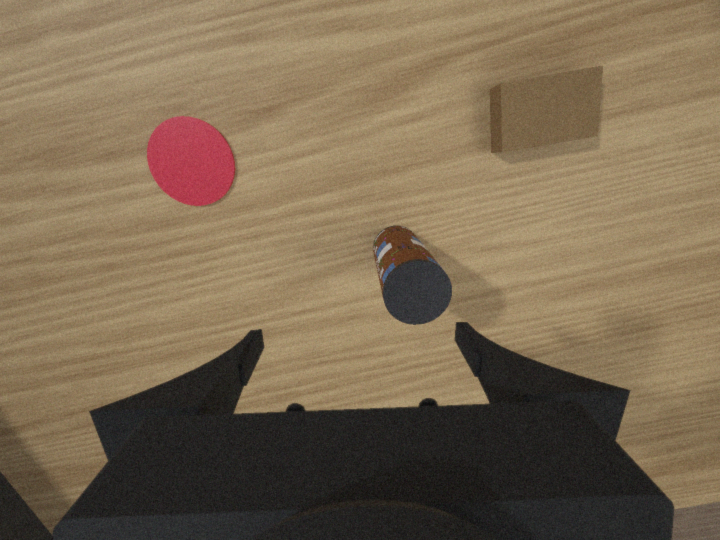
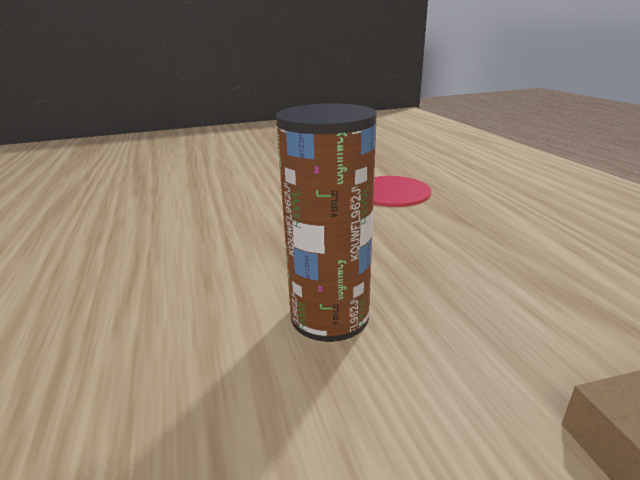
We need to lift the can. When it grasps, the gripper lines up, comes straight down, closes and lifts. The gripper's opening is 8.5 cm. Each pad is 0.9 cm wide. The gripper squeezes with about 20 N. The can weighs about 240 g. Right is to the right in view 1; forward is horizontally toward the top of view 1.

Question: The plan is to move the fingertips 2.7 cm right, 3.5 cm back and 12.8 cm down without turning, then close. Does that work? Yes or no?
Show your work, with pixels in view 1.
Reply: Open fingertips: (338, 295) and (437, 291)
Their height above the table: 10.7 cm
Way in: a finger hits the can at (448, 305).
Answer: No

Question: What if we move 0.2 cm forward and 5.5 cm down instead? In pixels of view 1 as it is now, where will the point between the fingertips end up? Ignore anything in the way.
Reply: (357, 284)

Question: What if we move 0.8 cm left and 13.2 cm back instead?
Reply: (345, 535)

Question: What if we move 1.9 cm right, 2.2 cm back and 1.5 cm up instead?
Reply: (404, 398)

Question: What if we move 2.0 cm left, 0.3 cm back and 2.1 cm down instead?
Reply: (319, 319)

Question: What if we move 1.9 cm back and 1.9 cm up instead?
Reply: (360, 399)

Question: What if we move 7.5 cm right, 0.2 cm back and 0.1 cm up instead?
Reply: (526, 337)

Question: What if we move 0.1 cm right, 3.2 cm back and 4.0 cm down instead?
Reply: (359, 347)

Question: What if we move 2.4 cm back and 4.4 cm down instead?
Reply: (358, 332)
